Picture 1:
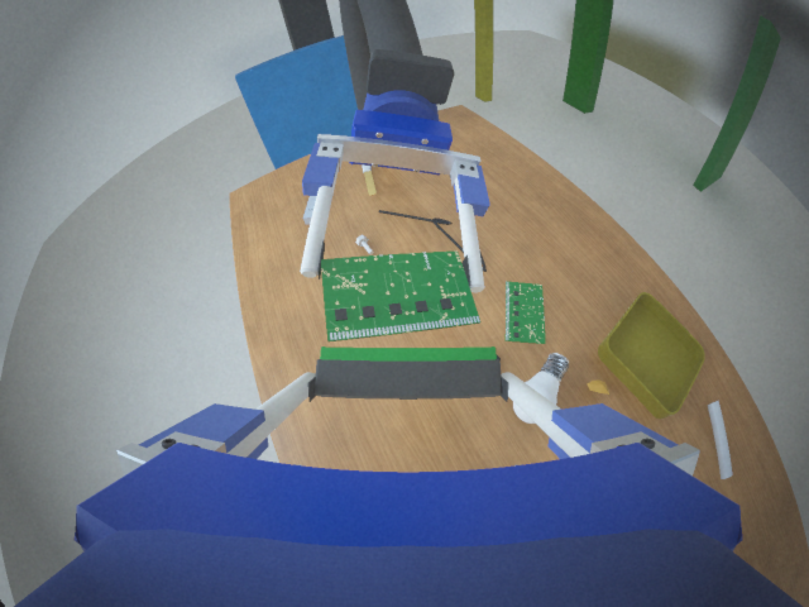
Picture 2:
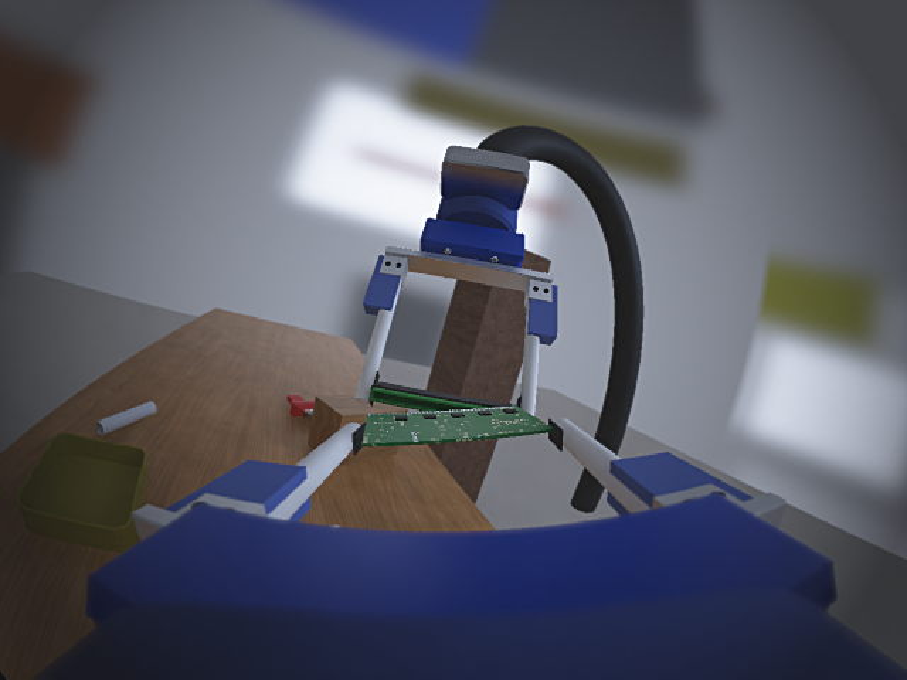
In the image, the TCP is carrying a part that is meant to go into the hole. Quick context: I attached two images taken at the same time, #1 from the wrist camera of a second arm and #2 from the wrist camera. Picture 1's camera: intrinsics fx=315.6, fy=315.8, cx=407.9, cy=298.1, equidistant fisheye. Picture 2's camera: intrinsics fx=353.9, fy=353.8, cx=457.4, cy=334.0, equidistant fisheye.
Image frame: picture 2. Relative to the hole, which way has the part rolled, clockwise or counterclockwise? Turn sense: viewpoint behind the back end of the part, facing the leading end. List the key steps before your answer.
Across its leading end, its midline runs from (371, 415) to (512, 407)
Matched to the hole, that would run from (371, 401) to (511, 419)
So it's rolled about 11° counterclockwise
Answer: counterclockwise
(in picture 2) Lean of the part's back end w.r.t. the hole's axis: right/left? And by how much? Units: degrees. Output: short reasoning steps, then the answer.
Leading end at (444, 412)
30 mm back along its center line: (455, 427)
If it were straight, that would be at (442, 424)
The difference has a component of 12.8 px right
At about 2.22 px/mm, that's 12.8 / 2.22 = 5.8 mm
Its back end leans asin(5.8 / 30) = 11° that way, so its leading end points left
Answer: 11 degrees right
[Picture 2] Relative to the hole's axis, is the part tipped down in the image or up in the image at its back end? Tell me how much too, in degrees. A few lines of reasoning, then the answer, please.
Leading end at (444, 412)
30 mm back along its center line: (455, 427)
If it were straight, that would be at (442, 424)
The difference has a component of 3.6 px down in the image
At about 2.14 px/mm, that's 3.6 / 2.14 = 1.7 mm
Its back end leans asin(1.7 / 30) = 3° that way, so its leading end points up in the image
Answer: 3 degrees down
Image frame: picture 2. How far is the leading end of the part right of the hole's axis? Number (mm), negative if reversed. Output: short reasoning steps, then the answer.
Leading end at (444, 412), hole at (445, 408)
Gap along the axis ≈ 9.2 mm
Pushed straight in, it lands at (444, 409)
Its miss has a component of 0.4 px left
Scale that way ≈ 1.79 px/mm
Offset = 0.4 / 1.79 = 0.2 mm
Answer: -0.2
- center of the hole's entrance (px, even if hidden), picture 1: (408, 349)
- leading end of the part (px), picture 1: (408, 332)
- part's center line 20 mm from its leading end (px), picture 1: (401, 297)
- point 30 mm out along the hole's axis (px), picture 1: (408, 294)
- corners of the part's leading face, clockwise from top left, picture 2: (371, 413), (512, 405), (512, 408), (371, 416)
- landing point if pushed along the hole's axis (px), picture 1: (408, 349)
